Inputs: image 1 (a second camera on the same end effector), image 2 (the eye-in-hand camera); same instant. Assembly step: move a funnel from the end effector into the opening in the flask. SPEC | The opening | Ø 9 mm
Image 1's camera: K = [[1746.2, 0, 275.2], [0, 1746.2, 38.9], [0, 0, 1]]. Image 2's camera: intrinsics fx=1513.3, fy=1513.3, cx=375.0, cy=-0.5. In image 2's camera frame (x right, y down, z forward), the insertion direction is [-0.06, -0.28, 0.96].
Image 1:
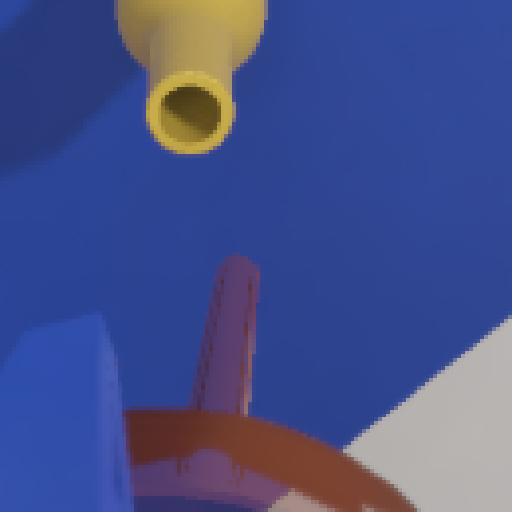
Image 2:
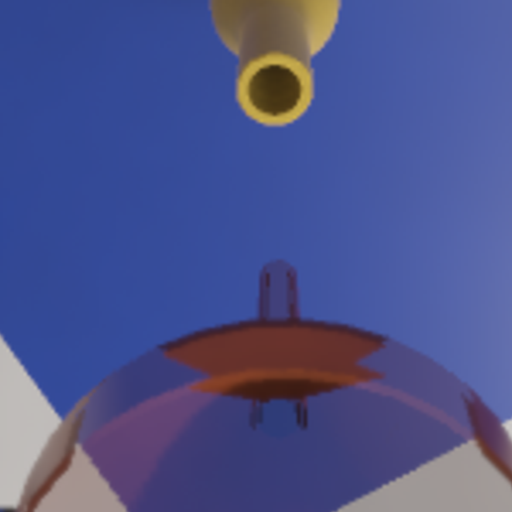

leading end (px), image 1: (237, 274)
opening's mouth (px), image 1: (189, 114)
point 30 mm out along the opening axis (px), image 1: (188, 196)
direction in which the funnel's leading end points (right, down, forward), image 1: [0.04, -0.33, 0.94]
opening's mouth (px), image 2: (274, 90)
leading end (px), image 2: (278, 277)
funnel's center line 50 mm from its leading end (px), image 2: (279, 464)
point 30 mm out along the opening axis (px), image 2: (274, 158)
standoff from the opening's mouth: 0.057 m
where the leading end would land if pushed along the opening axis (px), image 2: (277, 123)
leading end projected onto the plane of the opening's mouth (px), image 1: (229, 102)
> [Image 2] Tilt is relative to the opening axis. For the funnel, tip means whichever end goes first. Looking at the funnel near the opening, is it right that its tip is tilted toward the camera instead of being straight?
No
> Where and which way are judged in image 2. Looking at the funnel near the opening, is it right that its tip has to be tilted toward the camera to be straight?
Yes
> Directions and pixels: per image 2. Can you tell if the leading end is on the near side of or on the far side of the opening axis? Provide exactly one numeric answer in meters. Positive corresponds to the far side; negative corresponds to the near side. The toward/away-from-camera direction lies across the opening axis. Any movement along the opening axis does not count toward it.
0.006
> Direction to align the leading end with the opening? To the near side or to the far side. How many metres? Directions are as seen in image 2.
near side, 0.006 m
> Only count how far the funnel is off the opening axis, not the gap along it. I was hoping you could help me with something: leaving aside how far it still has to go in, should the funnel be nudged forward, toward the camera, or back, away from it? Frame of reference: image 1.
back
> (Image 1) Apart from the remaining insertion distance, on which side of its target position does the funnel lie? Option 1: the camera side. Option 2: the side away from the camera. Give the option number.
1
